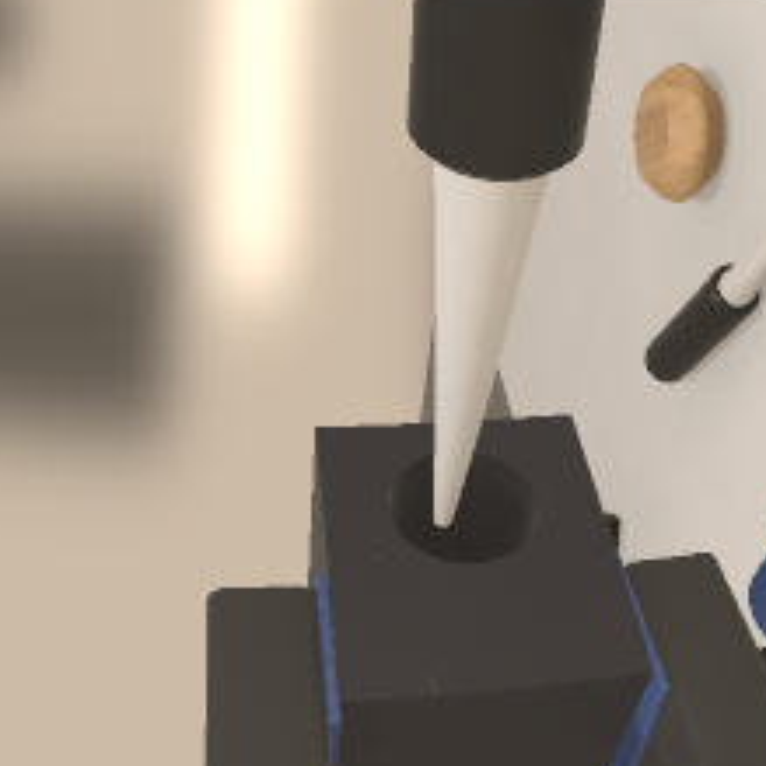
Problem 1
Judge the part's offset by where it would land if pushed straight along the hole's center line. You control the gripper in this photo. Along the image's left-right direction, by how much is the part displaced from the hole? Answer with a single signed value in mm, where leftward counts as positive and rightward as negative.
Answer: +2 mm
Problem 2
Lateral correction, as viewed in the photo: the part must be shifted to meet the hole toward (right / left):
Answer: Right
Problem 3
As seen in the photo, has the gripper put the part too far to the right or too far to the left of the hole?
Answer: It has put it too far to the left.
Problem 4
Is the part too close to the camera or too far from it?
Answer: Too close
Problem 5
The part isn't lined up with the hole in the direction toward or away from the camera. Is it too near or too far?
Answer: Too near
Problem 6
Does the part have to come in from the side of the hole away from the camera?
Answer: No
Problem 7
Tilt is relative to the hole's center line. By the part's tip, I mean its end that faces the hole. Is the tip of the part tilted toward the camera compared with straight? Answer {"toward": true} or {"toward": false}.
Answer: {"toward": false}
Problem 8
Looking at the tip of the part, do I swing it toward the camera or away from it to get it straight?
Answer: Toward
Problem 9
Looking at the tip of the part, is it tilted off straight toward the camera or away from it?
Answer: Away
